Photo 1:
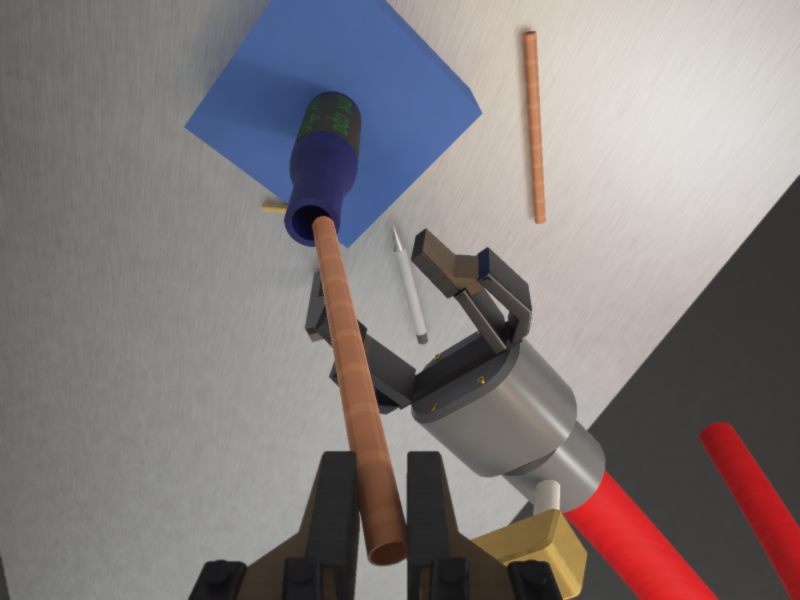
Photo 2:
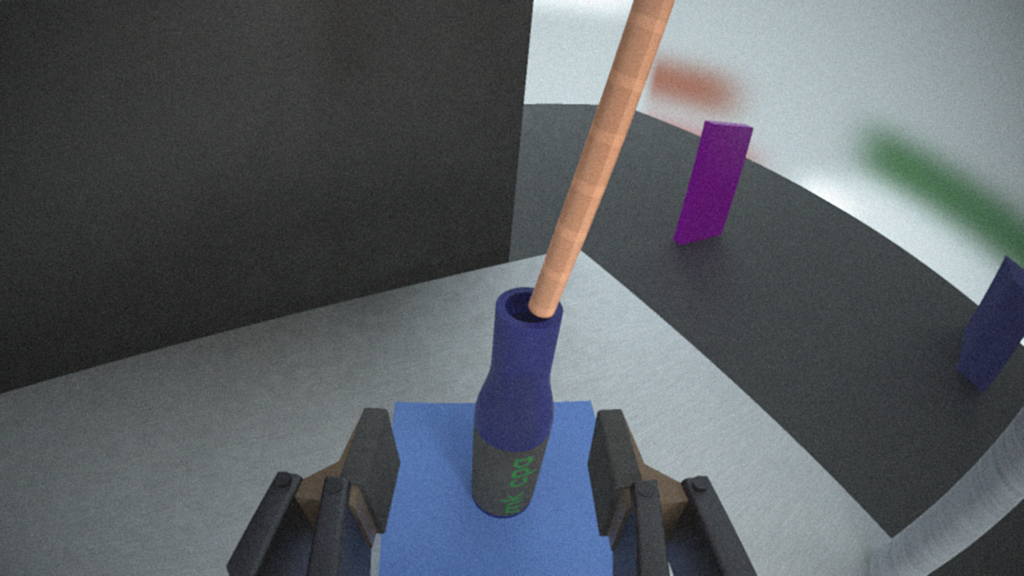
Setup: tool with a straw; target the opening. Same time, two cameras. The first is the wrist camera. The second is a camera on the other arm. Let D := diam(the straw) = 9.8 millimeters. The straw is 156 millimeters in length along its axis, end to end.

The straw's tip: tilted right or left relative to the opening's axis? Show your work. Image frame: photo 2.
Tip at (541, 307)
50 mm back along its center line: (587, 187)
If it were straight, that would be at (561, 176)
The difference has a component of 26.6 px right
At about 3.36 px/mm, that's 26.6 / 3.36 = 7.9 mm
Its rear end leans asin(7.9 / 50) = 9° that way, so its tip points left
So: Left

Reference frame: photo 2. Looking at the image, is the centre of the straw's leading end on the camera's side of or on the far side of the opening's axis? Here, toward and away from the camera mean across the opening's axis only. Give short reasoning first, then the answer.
Photo 2: tip at (541, 307), opening at (529, 306)
Photo 1: tip at (323, 226), opening at (312, 223)
Let g be the gap along the axis, d the offset away from photo 2's camera, and s the offset to the right in photo 2
s ≈ 4.4 mm
In photo 2 it looks 0.3 mm out along the axis: 0.79 g + 0.61 d - 0.01 s = 0.3
In photo 1 it looks 0.0 mm out along the axis: 0.49 g - 0.56 d - 0.67 s = 0.0
Solving: g = 2.7 mm, d = -2.9 mm
So: Camera's side

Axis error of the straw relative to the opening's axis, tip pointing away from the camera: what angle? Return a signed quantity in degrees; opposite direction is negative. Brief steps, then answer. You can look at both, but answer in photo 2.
If it were straight, the straw would be seen about 53° from end-on
It's seen about 49° from end-on
Its rear end leans 53 - 49 = 4° towards the camera, so its tip points away from the camera
So: 4
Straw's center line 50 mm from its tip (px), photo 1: (335, 286)
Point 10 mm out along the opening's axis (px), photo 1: (309, 234)
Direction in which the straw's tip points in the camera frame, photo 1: [-0.21, -0.57, 0.80]
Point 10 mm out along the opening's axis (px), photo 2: (532, 284)
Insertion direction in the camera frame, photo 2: [-0.08, 0.81, 0.59]
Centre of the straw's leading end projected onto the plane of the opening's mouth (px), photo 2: (540, 313)
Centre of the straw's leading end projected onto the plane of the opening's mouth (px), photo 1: (323, 223)
